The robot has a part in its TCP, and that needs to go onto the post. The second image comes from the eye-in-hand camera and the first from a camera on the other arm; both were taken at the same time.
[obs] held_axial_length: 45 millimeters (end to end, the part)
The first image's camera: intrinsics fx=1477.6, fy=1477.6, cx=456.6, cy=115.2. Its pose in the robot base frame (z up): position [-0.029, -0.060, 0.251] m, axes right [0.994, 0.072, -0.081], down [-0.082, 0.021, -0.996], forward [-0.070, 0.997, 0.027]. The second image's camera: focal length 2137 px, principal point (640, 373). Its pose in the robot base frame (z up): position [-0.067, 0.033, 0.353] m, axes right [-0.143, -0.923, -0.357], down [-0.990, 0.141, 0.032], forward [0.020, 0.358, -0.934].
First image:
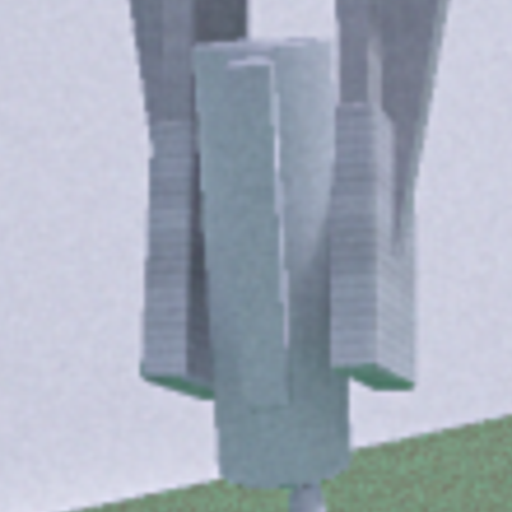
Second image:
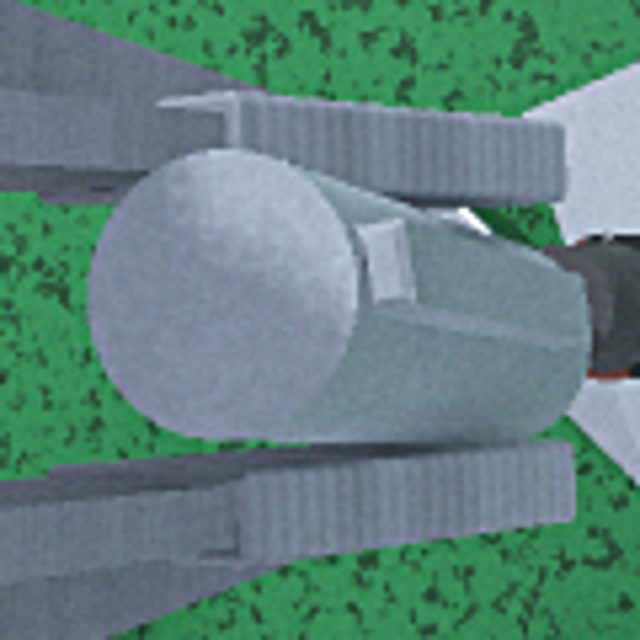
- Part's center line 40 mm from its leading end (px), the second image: (258, 301)

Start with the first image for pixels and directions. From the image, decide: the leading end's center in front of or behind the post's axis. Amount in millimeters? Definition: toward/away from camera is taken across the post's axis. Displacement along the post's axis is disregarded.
Behind, 2.0 mm
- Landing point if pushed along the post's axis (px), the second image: (503, 343)
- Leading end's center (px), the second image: (493, 343)

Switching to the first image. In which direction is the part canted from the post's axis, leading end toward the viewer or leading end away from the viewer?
Away

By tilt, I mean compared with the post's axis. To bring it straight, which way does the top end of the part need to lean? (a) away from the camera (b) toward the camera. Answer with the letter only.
a
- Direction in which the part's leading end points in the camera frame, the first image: [0.04, 0.99, 0.12]
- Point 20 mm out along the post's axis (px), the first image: (289, 292)

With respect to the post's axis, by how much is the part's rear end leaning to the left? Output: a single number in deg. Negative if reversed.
-1
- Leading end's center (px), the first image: (285, 465)
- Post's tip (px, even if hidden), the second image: (520, 307)
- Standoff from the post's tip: 1.7 mm
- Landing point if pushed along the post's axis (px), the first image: (286, 482)
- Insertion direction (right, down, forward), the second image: [0.36, -0.03, 0.93]
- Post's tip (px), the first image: (304, 484)
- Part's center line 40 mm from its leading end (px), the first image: (265, 88)
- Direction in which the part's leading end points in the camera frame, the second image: [0.23, 0.04, 0.97]
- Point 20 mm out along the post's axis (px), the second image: (384, 309)

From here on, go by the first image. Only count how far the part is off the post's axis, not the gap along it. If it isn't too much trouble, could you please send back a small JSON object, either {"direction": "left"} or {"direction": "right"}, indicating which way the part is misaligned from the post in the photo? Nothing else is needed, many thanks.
{"direction": "left"}

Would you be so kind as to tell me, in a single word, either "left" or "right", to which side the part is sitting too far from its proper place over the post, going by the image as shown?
left

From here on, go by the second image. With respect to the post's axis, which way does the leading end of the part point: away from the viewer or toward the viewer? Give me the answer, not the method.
Away

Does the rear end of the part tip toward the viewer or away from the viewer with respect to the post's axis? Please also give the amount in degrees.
Toward, 8°
